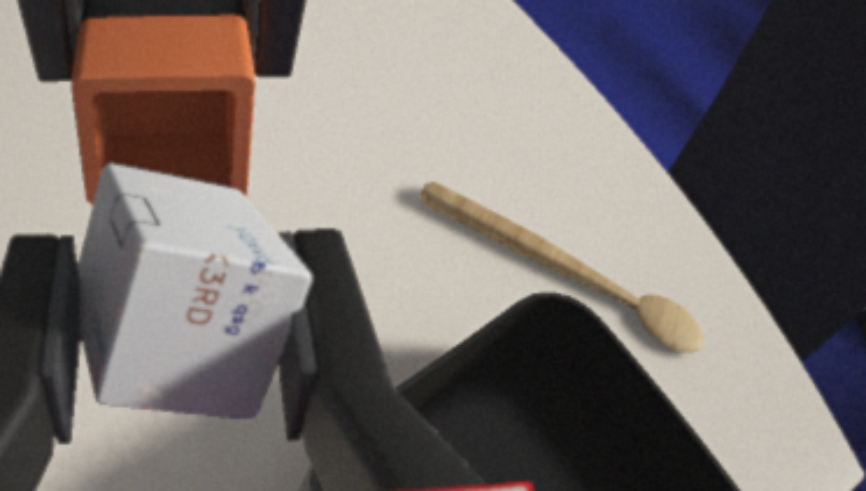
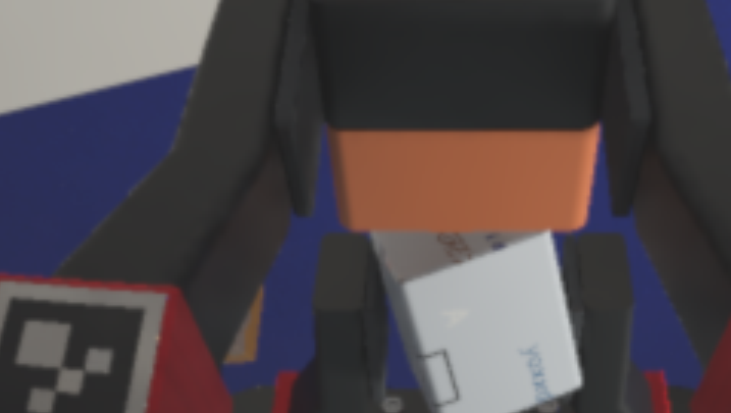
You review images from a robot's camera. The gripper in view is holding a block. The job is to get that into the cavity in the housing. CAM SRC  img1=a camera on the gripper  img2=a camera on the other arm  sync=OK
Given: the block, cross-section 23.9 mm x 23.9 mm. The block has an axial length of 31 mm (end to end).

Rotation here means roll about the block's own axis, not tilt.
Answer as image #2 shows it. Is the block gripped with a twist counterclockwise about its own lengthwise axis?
Yes
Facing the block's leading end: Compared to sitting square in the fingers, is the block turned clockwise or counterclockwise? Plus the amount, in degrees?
17 deg counterclockwise
